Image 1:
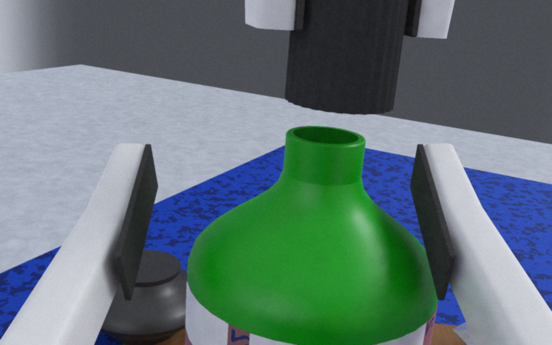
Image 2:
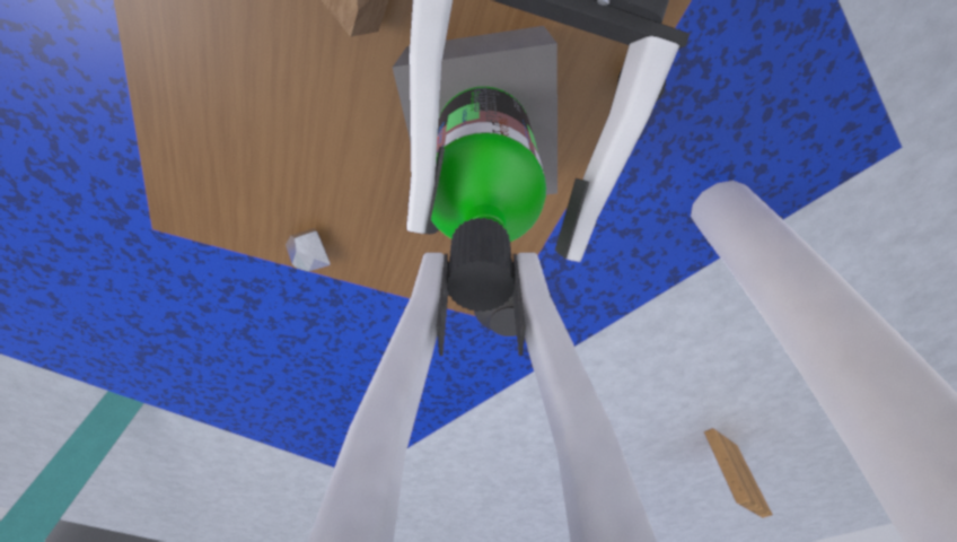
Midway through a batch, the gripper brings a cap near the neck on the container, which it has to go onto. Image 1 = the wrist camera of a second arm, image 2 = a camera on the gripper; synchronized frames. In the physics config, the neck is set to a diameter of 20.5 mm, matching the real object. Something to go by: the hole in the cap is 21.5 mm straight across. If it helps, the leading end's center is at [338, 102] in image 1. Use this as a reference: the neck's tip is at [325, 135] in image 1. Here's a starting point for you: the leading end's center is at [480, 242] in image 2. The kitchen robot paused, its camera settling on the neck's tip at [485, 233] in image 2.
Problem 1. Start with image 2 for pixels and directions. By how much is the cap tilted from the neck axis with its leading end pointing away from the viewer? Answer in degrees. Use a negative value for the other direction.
0
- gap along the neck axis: 8.8 mm
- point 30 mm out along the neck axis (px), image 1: [338, 14]
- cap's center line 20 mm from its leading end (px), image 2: [480, 270]
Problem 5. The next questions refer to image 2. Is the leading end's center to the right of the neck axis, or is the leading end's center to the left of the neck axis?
left
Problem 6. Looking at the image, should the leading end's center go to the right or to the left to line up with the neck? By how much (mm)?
2.2 mm right
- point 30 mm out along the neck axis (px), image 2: [486, 273]
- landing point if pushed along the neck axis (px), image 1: [335, 135]
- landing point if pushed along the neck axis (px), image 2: [480, 232]
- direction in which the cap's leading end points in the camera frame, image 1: [-0.08, 0.95, 0.31]
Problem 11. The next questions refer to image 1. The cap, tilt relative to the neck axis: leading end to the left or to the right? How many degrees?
0°
